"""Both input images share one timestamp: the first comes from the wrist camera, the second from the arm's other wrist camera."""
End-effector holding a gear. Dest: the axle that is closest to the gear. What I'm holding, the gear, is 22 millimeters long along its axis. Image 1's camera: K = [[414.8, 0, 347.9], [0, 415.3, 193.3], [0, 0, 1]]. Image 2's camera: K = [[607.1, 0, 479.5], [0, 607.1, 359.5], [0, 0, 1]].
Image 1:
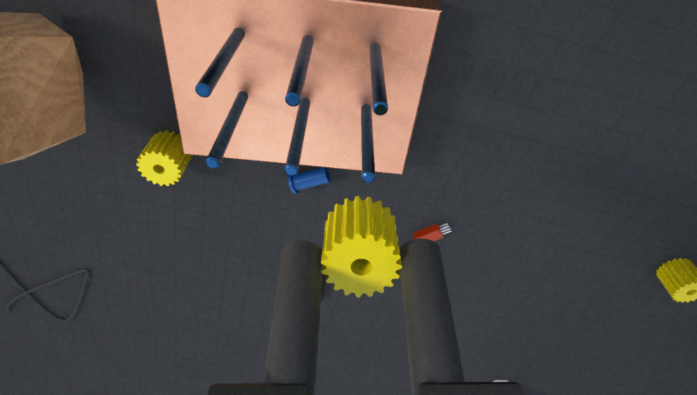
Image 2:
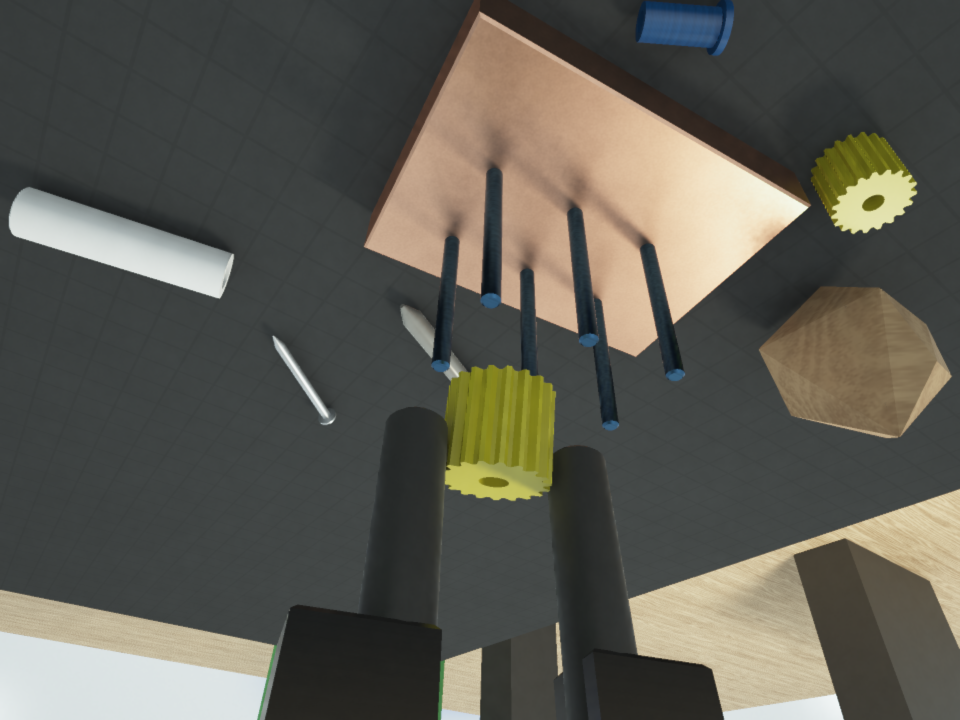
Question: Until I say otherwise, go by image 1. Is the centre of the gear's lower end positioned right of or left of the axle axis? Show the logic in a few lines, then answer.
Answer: Leading end at (360, 226), axle at (368, 178)
Gap along the axis ≈ 27.2 mm
Pushed straight on, it lands at (360, 178)
Its miss has a component of 8.6 px left
Scale that way ≈ 2.52 px/mm
Offset = 8.6 / 2.52 = 3.4 mm
Final answer: left
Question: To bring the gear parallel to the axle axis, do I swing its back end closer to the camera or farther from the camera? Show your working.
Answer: If it were straight, the gear would be seen about 44° from end-on
It's seen about 34° from end-on
Its back end leans 44 - 34 = 10° closer to the camera, so its leading end points farther from the camera
Final answer: farther
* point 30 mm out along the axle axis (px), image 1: (370, 232)
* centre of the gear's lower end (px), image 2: (502, 391)
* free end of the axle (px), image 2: (490, 302)
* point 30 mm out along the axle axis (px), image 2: (488, 397)
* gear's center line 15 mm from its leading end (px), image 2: (496, 452)
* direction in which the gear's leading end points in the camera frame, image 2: [0.10, -0.86, 0.50]
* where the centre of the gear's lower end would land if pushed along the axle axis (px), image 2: (502, 307)
